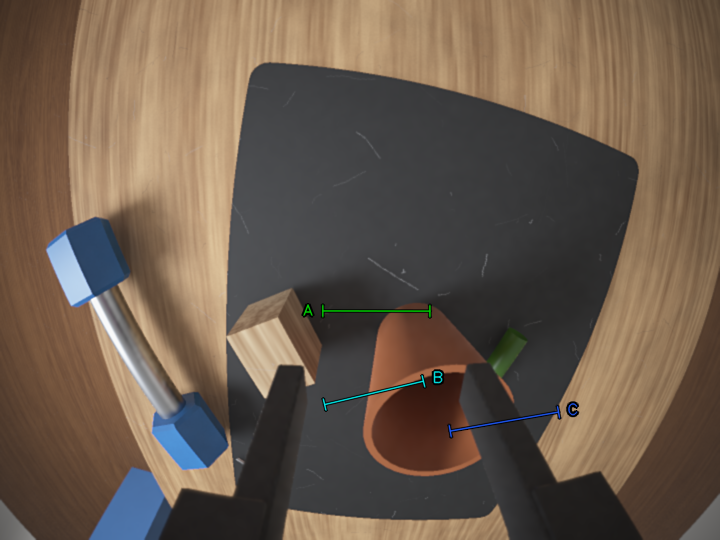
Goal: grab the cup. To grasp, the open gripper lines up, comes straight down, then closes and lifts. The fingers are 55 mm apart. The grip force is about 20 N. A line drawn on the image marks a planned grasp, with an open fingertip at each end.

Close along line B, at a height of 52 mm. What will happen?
It's held firmly, and lifts cleanly.
